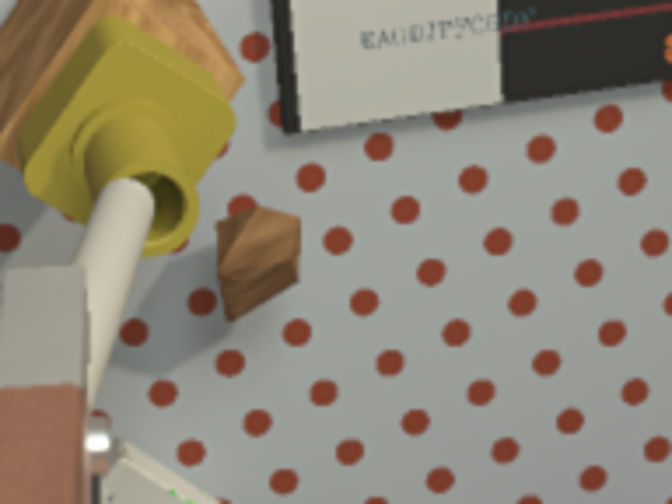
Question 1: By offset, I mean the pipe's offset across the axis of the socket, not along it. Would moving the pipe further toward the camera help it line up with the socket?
No
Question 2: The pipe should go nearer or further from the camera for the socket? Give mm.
Further, 2.7 mm.
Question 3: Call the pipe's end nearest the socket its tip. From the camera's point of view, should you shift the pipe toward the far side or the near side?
The far side
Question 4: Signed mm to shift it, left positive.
-3.5 mm
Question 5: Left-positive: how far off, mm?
3.5 mm
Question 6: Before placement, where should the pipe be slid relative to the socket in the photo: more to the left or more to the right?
It should be slid more to the right.
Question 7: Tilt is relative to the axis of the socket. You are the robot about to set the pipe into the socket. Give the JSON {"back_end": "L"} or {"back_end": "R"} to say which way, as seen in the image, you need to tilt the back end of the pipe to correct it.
{"back_end": "R"}
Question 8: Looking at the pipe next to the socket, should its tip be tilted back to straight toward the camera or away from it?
Its tip should be tilted back toward the camera.
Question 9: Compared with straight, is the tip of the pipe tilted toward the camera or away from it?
The tip is tilted 10.1° away from the camera.
